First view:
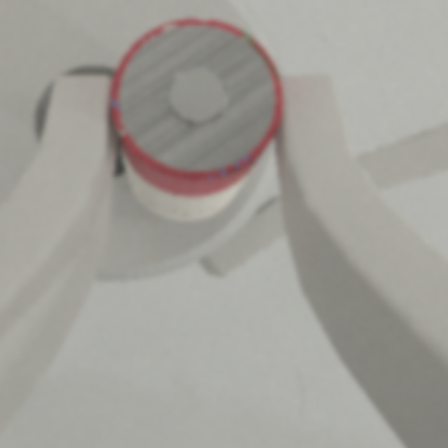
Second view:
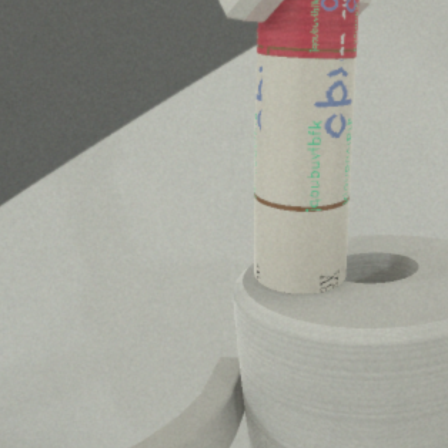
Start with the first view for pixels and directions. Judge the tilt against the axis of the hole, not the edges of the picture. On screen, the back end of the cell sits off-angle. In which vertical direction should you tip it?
Down

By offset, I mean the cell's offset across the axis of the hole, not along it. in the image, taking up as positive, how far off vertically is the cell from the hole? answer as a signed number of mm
-7 mm

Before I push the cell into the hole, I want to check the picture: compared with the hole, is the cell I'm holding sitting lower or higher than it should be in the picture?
lower

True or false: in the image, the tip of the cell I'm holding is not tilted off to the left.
False

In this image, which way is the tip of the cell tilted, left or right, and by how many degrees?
Left, 2 degrees

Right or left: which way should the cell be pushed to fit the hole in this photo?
It should be pushed to the left.

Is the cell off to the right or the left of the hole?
It's off to the right.

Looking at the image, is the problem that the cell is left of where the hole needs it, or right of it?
It's right of it.
